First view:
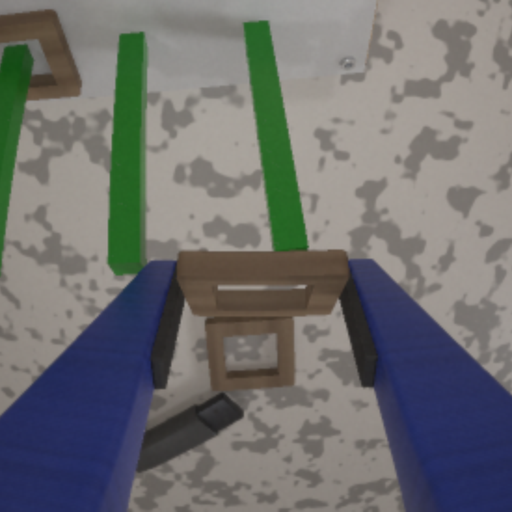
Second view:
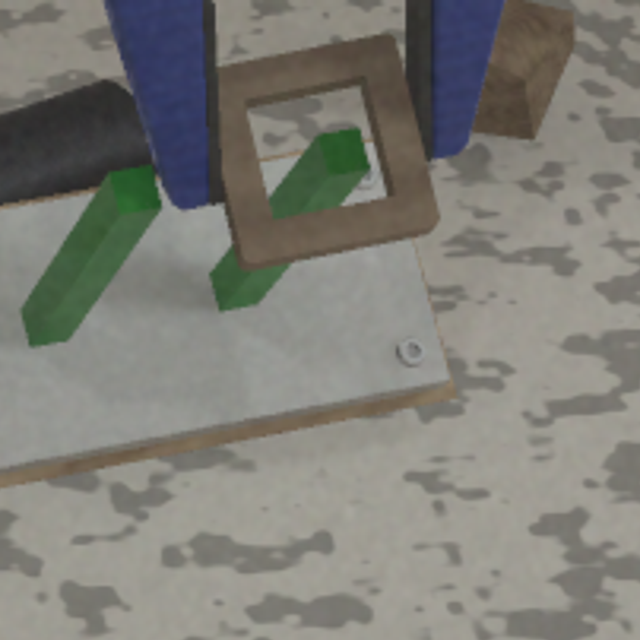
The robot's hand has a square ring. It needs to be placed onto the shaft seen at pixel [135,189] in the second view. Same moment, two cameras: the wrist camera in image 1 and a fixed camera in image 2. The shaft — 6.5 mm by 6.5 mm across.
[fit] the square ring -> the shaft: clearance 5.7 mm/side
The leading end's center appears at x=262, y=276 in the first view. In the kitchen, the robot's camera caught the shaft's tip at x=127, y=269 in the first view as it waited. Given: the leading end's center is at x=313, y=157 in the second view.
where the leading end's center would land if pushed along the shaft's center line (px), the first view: x=260, y=260
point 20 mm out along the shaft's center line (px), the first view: x=129, y=368
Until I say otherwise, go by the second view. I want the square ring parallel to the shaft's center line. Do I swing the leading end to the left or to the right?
left
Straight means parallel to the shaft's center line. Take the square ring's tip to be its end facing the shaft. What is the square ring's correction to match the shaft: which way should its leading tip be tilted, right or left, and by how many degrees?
Left, 6 degrees
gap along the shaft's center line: 3.4 mm
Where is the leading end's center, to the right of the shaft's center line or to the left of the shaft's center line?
right
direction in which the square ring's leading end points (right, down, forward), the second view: [-0.06, 0.13, 0.99]
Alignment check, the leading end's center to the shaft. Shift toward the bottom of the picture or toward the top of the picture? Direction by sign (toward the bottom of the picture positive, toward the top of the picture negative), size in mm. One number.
+5.1
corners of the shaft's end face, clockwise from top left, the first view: x=107, y=263, x=140, y=262, x=146, y=273, x=115, y=275
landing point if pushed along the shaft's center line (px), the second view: x=307, y=166
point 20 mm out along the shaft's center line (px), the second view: x=170, y=139
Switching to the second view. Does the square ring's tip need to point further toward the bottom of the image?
Yes
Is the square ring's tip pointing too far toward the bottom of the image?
No
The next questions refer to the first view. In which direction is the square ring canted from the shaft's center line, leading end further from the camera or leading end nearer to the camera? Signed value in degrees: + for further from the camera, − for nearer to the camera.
-2
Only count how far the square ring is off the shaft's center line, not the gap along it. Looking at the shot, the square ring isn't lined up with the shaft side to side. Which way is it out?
Right
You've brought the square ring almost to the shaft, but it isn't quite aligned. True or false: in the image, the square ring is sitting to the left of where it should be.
False
